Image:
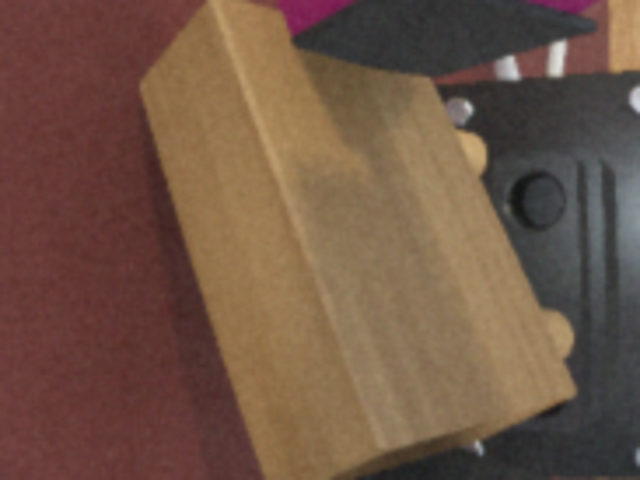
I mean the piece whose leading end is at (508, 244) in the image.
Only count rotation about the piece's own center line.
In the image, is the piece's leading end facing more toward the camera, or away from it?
Away

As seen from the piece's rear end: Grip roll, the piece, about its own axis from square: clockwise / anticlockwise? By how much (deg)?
Anticlockwise, 30 degrees

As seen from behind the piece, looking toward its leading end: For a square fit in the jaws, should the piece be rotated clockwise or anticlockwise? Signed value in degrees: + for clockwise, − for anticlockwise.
30

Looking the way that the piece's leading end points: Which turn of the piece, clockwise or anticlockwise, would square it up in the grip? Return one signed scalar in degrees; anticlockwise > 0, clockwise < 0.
-30

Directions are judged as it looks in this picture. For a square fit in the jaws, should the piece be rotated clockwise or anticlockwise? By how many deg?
Clockwise, 30 degrees
